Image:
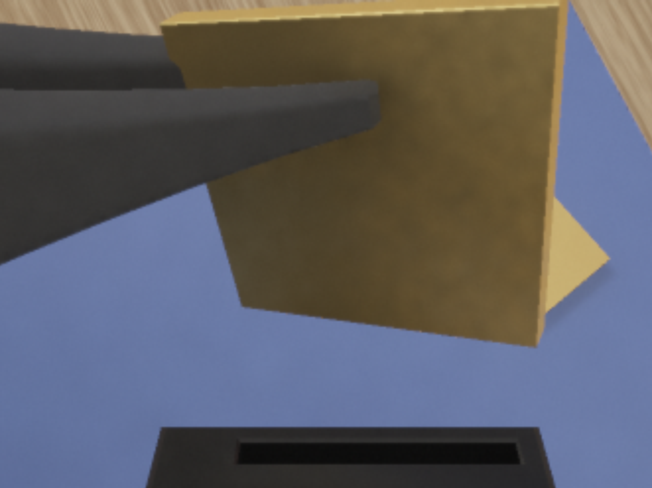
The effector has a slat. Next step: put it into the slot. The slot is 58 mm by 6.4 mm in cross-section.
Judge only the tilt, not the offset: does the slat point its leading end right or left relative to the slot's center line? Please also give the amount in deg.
8° right

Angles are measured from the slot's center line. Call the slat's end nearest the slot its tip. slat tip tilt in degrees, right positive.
8

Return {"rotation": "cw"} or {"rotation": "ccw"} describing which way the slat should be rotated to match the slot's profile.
{"rotation": "ccw"}

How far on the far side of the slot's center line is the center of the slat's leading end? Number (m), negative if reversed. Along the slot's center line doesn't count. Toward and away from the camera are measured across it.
+0.0051

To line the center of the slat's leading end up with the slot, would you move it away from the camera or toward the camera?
toward

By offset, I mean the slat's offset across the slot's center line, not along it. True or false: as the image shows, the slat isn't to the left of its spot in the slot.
False

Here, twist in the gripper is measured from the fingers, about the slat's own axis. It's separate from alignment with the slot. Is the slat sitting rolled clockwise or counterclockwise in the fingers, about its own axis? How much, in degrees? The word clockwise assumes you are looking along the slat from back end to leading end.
24° clockwise

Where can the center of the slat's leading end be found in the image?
(381, 318)

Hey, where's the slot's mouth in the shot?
(378, 451)

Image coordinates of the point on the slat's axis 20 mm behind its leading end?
(368, 213)

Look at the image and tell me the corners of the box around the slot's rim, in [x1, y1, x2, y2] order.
[236, 440, 521, 462]

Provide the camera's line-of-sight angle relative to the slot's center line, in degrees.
45

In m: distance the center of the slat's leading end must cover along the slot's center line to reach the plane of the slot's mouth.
0.0291 m

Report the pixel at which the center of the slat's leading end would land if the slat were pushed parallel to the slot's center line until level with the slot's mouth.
(376, 433)
